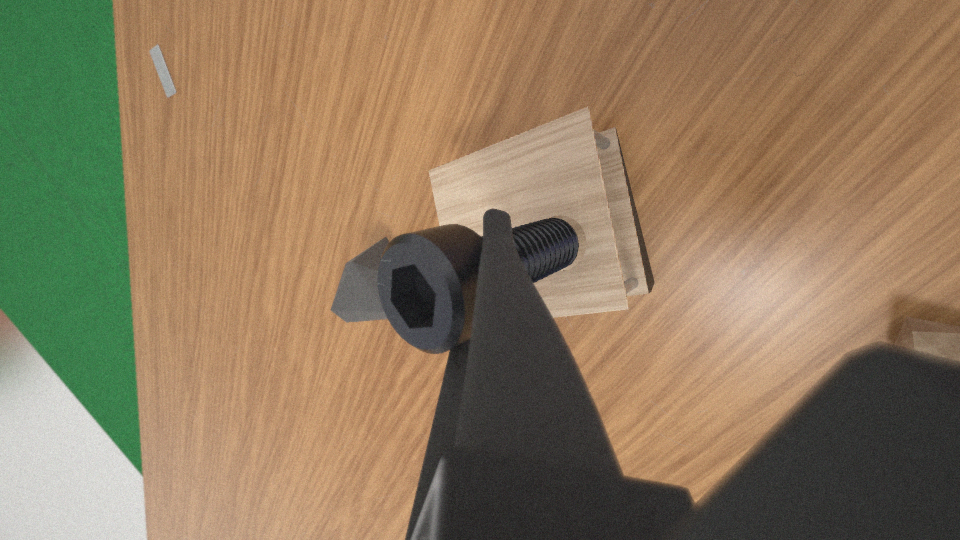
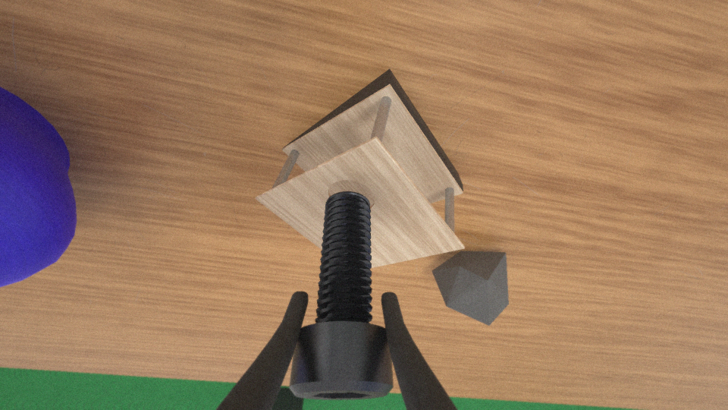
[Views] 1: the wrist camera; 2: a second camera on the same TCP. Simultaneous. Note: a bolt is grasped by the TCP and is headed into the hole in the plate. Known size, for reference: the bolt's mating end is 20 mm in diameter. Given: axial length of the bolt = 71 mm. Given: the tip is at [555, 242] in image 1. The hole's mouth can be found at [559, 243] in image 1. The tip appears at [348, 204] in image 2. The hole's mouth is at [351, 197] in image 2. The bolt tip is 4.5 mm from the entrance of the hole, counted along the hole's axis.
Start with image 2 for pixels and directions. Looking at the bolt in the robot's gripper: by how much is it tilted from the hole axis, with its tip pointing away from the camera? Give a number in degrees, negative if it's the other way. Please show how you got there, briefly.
If it were straight, the bolt would be seen about 51° from end-on
It's seen about 53° from end-on
Its tail end leans 53 - 51 = 2° away from the camera, so its tip points toward the camera
So: -2

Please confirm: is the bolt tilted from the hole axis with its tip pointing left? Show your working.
Tip at [348, 204]
50 mm back along its center line: [344, 322]
If it were straight, that would be at [315, 317]
The difference has a component of 28.9 px right
At about 2.98 px/mm, that's 28.9 / 2.98 = 9.7 mm
Its tail end leans asin(9.7 / 50) = 11° that way, so its tip points left
So: Yes

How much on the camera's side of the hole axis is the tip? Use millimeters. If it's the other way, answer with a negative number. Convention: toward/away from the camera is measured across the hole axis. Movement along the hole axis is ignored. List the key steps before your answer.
Image 2: tip at [348, 204], hole at [351, 197]
Image 1: tip at [555, 242], hole at [559, 243]
Let g be the gap along the axis, d the offset away from image 2's camera, and s the offset to the right in image 2
s ≈ -0.5 mm
In image 2 it looks 3.3 mm out along the axis: 0.77 g + 0.64 d = 3.3
In image 1 it looks -0.3 mm across the axis (down is positive): -0.7 d + 0.71 s = -0.3
Solving: g = 4.4 mm, d = -0.1 mm
So: 0.1
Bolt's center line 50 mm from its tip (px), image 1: [468, 276]
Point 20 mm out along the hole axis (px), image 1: [537, 245]
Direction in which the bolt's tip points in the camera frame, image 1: [0.63, -0.24, 0.74]
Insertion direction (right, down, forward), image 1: [0.53, -0.10, 0.84]
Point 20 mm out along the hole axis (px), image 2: [341, 233]
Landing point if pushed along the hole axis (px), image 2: [350, 196]
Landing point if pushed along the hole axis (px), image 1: [560, 242]
